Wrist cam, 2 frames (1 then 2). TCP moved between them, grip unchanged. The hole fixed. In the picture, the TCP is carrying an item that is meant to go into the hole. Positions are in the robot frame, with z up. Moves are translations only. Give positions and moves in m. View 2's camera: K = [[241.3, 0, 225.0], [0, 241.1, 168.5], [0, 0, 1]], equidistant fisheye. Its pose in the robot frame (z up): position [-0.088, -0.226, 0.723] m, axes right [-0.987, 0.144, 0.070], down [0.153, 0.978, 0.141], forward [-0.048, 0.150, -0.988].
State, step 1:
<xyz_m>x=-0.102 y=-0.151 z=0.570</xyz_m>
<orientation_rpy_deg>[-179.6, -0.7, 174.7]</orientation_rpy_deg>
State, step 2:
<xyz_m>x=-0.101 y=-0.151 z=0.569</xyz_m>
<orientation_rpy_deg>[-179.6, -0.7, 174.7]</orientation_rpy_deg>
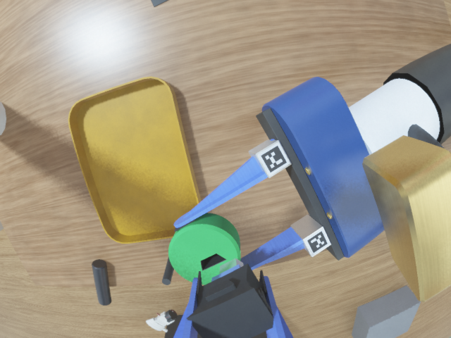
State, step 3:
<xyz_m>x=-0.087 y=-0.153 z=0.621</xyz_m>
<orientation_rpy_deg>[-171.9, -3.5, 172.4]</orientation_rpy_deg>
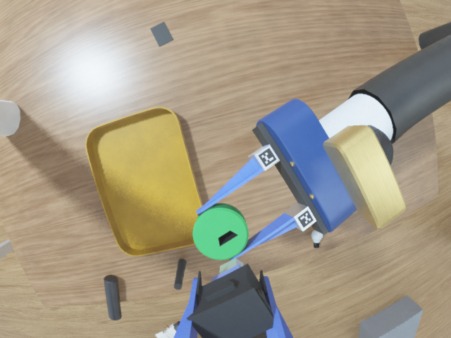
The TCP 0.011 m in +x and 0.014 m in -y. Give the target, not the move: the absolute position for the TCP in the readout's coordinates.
x=-0.076 y=-0.167 z=0.621
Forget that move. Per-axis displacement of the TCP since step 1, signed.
x=0.015 y=-0.002 z=0.051
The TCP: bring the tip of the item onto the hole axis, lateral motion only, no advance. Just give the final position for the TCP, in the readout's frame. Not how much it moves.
x=-0.085 y=-0.149 z=0.621
